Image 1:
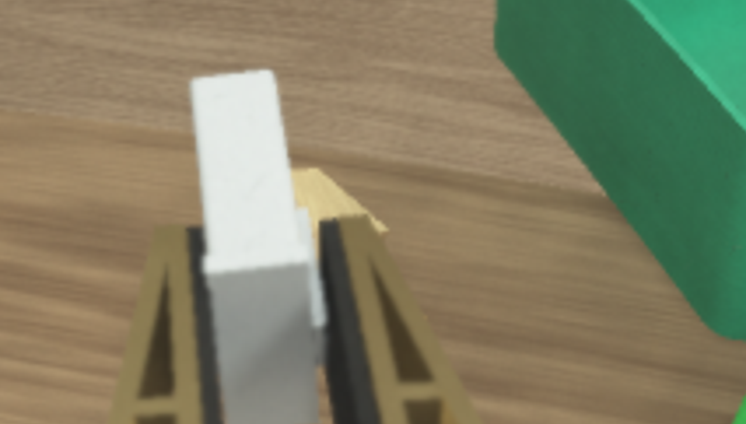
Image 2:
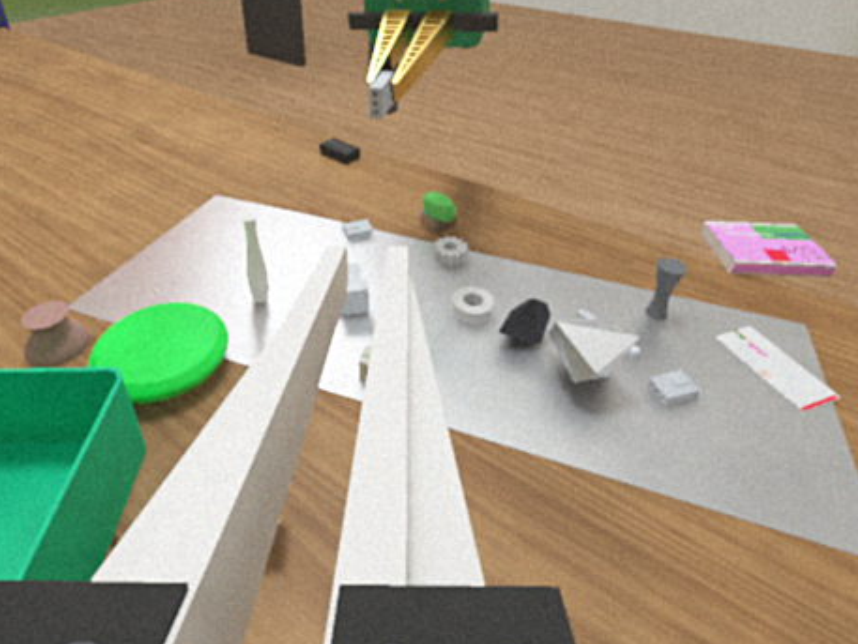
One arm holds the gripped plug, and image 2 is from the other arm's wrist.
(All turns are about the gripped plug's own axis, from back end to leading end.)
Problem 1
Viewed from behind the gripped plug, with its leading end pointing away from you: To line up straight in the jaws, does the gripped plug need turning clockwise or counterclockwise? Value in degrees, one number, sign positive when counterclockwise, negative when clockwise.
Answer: -4
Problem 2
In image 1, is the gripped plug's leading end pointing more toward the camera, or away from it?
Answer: Away
